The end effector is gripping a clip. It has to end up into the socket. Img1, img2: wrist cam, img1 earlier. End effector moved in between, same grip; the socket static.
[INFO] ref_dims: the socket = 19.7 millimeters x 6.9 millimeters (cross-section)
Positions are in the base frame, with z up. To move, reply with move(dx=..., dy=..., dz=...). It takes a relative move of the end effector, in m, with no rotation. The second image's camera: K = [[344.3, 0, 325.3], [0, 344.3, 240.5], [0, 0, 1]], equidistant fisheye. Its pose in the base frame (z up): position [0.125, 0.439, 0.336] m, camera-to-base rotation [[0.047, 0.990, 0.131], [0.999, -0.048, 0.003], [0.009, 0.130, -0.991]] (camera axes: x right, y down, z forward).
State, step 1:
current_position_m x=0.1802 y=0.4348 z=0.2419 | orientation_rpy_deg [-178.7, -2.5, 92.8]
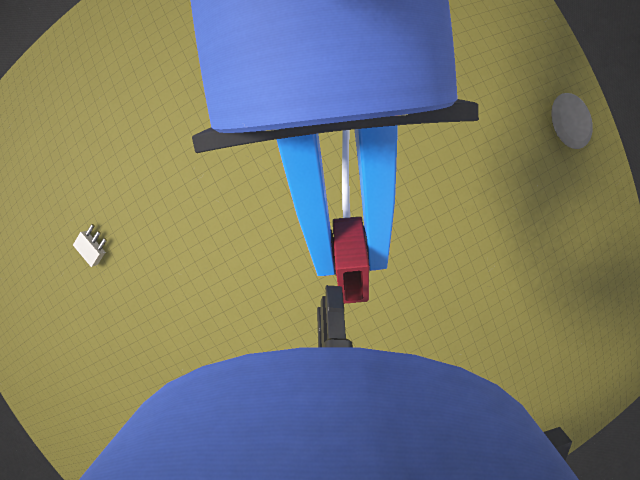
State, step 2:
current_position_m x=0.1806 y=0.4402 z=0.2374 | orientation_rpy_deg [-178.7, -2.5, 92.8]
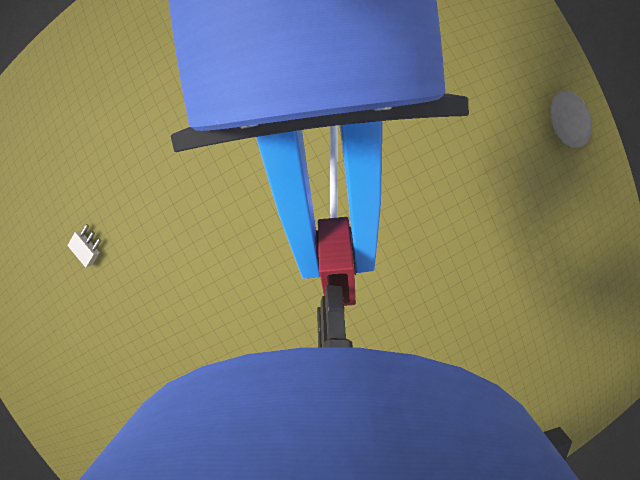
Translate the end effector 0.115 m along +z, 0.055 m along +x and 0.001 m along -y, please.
move(dx=0.0550, dy=-0.0010, dz=0.1150)
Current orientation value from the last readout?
[-178.7, -2.5, 92.8]
